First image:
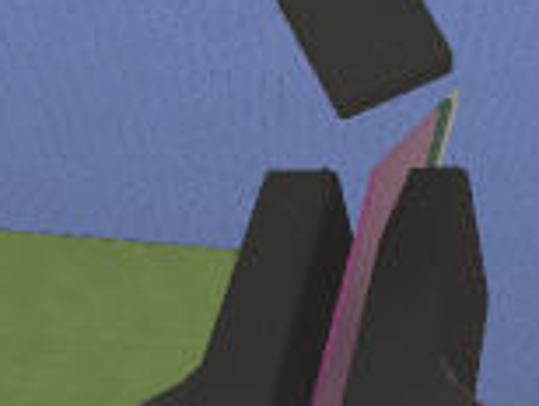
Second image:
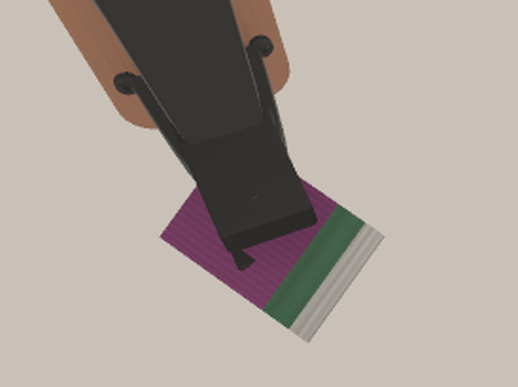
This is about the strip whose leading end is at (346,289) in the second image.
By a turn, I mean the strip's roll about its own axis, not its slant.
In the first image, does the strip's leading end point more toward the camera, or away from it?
away

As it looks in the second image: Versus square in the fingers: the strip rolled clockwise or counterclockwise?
counterclockwise

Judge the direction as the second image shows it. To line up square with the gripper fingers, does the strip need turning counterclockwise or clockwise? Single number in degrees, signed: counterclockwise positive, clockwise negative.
-18.1

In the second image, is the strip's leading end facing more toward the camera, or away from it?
toward

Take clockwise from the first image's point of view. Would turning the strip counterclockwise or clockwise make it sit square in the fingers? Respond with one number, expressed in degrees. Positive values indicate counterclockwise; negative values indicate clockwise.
18.1
